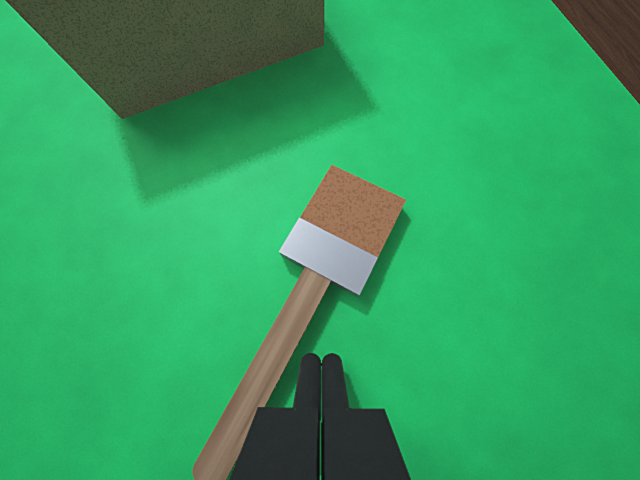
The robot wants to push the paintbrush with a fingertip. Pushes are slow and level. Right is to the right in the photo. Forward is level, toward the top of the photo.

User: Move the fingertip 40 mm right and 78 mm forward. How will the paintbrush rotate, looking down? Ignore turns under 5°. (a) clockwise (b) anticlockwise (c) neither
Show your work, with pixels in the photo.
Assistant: The push goes from (321, 363) to (382, 233).
In the photo, it goes mostly up.
The center of mass is at (317, 276).
The push's line passes right of the center of mass.
Pushing up, right of the center of mass, turns it counterclockwise.
Answer: b

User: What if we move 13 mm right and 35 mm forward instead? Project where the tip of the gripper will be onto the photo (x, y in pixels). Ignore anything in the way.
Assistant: (342, 301)
